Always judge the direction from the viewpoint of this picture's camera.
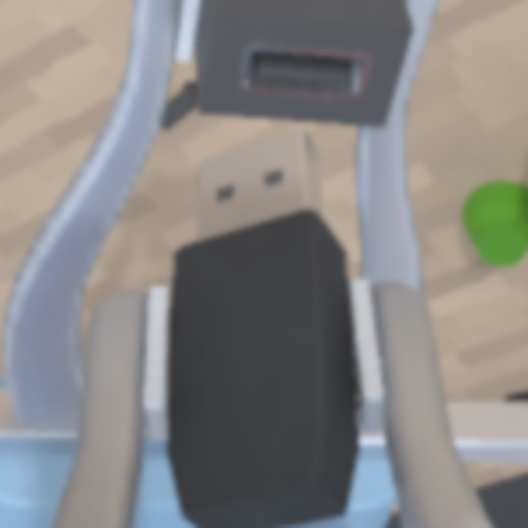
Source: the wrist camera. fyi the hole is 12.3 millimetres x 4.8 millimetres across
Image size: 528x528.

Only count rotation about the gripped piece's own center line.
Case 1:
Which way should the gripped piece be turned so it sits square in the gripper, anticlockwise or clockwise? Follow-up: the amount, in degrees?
Clockwise, 24°
